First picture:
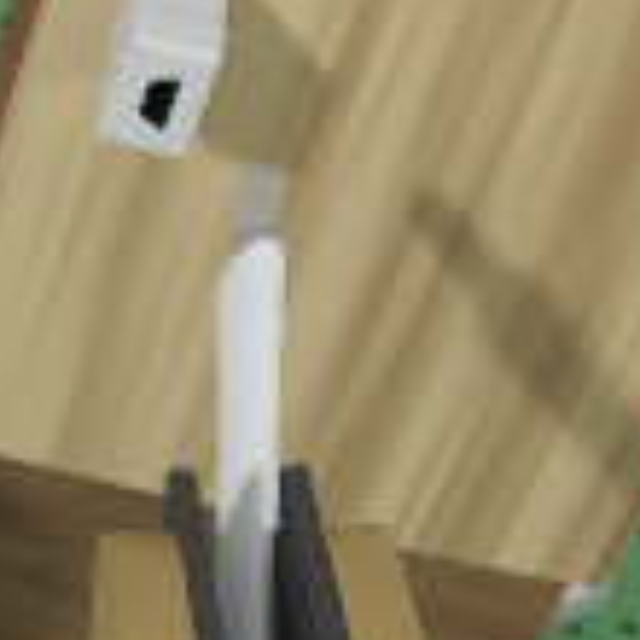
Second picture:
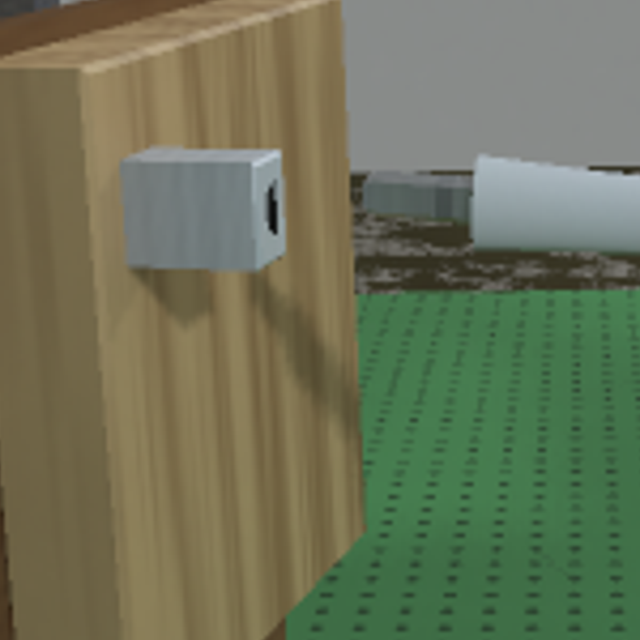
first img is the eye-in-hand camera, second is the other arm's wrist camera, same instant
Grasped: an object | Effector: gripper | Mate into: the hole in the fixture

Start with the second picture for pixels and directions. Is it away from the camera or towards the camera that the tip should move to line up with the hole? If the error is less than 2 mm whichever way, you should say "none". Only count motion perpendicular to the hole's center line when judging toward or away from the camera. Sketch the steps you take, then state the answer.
The second picture: tip at (365, 194), hole at (271, 210)
The first picture: tip at (252, 178), hole at (158, 101)
Let g be the gap along the axis, d the offset away from the second picture's camera, and s the offset downward in the second picture
s ≈ -1.7 mm
In the second picture it looks 8.6 mm out along the axis: 0.93 g + 0.37 d = 8.6
In the first picture it looks 7.3 mm across the axis (right is positive): 0.92 d - 0.39 s = 7.3
Solving: g = 6.4 mm, d = 7.2 mm
Answer: Towards

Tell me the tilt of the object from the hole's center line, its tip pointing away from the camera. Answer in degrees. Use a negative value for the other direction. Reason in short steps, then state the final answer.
Tip at (365, 194)
20 mm back along its center line: (578, 210)
If it were straight, that would be at (576, 199)
The difference has a component of 3.0 px away from the camera
At about 2.58 px/mm, that's 3.0 / 2.58 = 1.2 mm
Its back end leans asin(1.2 / 20) = 3° that way, so its tip points towards the camera
Answer: -3

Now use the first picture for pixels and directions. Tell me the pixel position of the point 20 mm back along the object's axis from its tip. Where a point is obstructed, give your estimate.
(249, 382)

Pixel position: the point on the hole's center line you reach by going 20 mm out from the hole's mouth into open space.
(139, 278)

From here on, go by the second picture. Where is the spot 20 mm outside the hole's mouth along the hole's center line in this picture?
(484, 215)

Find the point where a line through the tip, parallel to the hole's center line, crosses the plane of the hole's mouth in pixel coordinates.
(301, 192)

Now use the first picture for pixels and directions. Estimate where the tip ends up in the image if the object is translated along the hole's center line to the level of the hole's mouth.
(255, 124)

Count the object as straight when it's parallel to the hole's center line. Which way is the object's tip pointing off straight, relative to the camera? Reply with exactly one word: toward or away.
toward

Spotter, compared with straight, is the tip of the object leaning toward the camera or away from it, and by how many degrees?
Toward the camera, 4°
